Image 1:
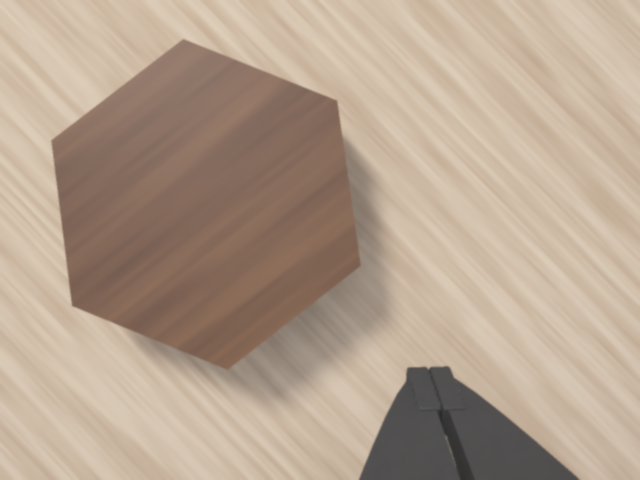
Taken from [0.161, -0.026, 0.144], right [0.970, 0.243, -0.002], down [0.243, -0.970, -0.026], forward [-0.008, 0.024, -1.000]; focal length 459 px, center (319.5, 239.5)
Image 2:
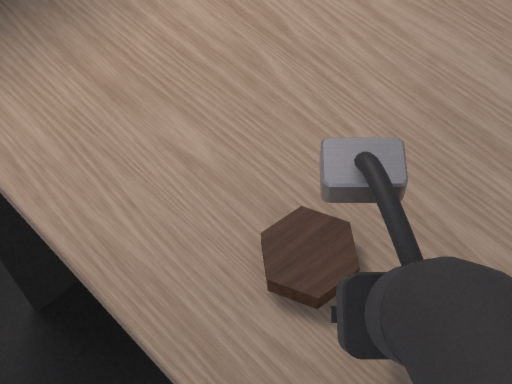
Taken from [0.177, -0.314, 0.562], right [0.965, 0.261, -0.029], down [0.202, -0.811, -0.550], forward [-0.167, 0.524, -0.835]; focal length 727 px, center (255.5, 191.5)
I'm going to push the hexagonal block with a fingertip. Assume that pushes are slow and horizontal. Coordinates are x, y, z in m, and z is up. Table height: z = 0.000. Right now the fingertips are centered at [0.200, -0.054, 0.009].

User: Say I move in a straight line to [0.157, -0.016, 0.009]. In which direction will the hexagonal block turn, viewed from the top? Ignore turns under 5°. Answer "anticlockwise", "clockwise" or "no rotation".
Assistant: anticlockwise

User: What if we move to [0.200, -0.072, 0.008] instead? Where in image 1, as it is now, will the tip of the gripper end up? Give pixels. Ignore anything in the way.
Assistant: [412, 436]
